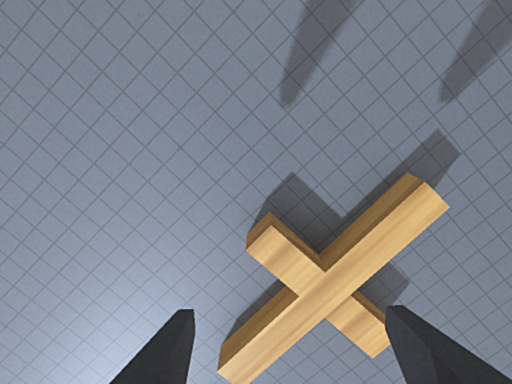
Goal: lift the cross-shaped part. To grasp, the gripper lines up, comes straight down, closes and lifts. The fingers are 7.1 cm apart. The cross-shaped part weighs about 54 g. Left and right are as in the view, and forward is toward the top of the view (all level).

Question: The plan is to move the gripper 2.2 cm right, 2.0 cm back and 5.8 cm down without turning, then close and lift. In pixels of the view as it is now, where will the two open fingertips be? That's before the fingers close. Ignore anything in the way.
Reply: (255, 286) and (384, 283)

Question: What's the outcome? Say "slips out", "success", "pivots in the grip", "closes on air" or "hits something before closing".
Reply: success
